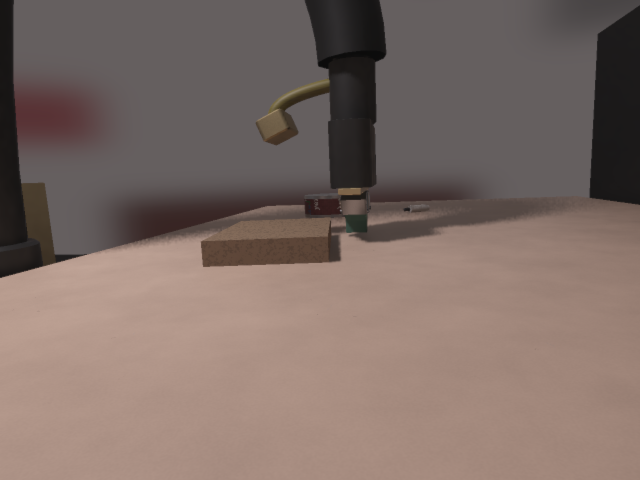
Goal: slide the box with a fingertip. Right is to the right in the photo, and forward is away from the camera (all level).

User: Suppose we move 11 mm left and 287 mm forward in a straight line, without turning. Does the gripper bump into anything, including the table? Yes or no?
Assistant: Yes
